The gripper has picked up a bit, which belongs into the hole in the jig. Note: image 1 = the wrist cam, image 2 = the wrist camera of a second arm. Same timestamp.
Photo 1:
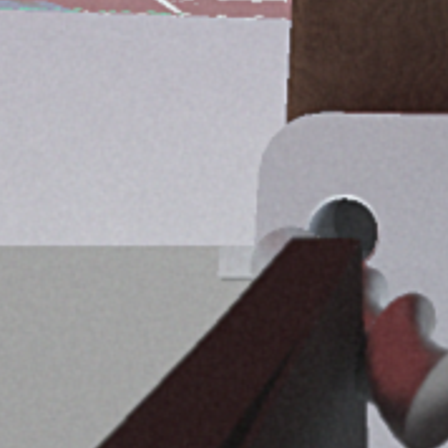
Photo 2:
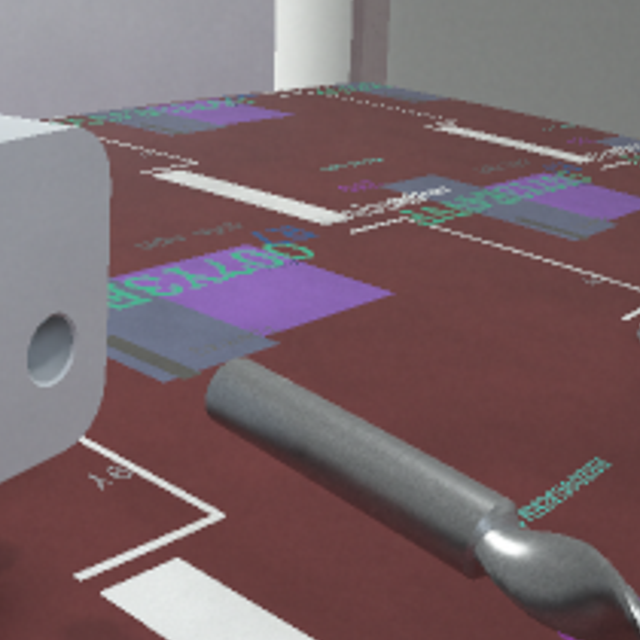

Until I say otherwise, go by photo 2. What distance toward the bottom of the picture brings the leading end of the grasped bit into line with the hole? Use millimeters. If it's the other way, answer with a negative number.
3.1
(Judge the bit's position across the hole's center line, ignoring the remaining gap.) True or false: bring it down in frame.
True
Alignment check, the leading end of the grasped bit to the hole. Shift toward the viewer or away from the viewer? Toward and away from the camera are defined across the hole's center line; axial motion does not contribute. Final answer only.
toward
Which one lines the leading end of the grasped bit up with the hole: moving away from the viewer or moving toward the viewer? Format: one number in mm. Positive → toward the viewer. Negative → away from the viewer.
2.4
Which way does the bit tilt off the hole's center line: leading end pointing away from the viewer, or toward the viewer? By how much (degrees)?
away, 14 degrees
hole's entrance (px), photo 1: (342, 233)
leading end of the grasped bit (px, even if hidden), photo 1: (287, 263)
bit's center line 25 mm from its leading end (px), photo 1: (308, 279)
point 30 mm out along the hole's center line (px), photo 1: (315, 250)
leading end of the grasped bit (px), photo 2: (228, 388)
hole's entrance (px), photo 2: (52, 350)
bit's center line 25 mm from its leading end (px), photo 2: (342, 453)
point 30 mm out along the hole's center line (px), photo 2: (198, 399)
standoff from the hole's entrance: 33.1 mm
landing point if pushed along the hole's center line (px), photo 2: (66, 335)
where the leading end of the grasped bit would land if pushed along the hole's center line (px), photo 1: (321, 242)
